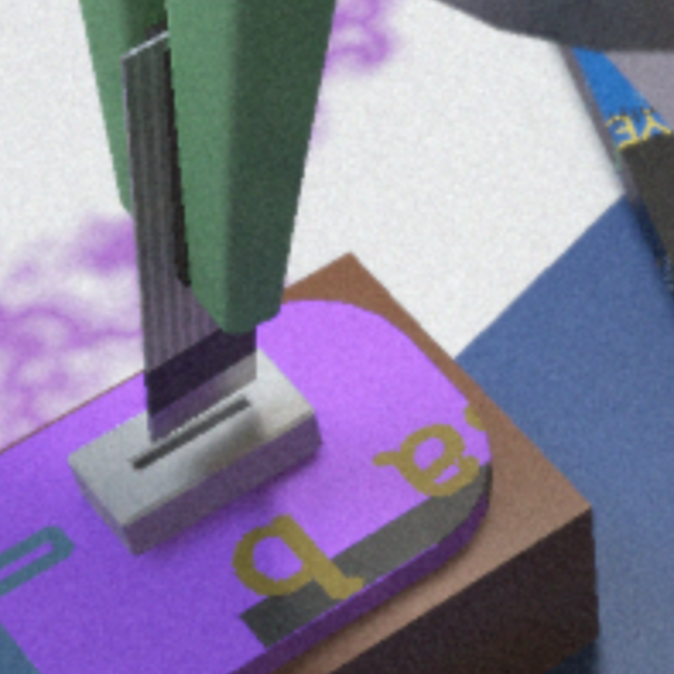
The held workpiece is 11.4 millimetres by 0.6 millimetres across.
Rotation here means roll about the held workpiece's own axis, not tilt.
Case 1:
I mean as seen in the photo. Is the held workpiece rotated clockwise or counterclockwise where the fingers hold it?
counterclockwise
